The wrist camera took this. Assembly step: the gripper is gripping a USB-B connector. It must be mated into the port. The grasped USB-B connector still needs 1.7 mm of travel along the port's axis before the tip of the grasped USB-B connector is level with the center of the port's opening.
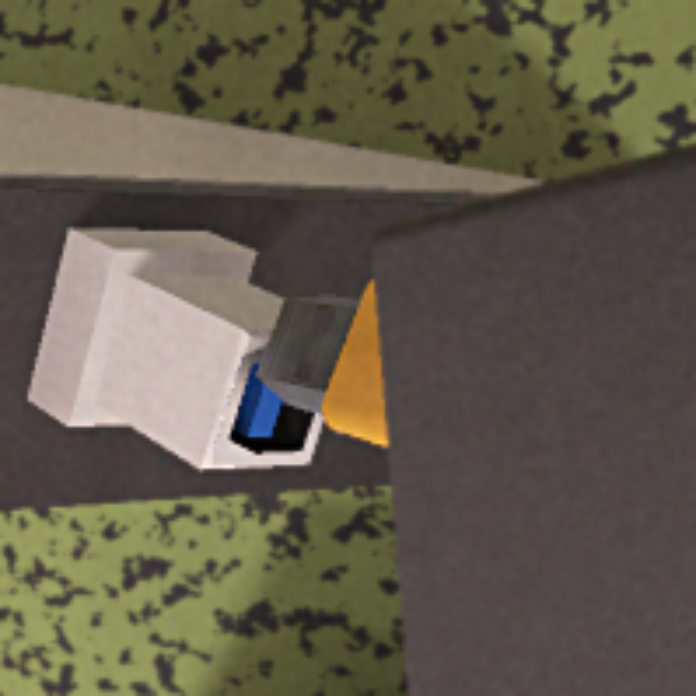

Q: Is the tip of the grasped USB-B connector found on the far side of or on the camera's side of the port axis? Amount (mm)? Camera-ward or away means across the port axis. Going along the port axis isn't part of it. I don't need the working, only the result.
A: 2 mm to the camera's side

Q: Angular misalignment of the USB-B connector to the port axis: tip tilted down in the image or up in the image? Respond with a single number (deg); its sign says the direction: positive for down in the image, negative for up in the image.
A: 8

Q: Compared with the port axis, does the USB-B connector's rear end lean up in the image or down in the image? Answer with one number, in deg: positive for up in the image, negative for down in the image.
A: 8

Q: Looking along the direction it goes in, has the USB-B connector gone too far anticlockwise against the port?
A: No

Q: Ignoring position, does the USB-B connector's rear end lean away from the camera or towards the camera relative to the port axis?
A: towards

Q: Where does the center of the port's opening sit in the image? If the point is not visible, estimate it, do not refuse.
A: [279, 401]

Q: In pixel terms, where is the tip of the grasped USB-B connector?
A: [313, 352]

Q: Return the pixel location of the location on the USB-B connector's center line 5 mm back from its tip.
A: [356, 360]

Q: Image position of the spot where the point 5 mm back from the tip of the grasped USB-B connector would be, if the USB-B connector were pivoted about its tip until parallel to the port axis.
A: [369, 378]

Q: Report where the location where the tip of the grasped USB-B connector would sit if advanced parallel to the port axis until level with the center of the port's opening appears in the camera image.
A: [295, 344]
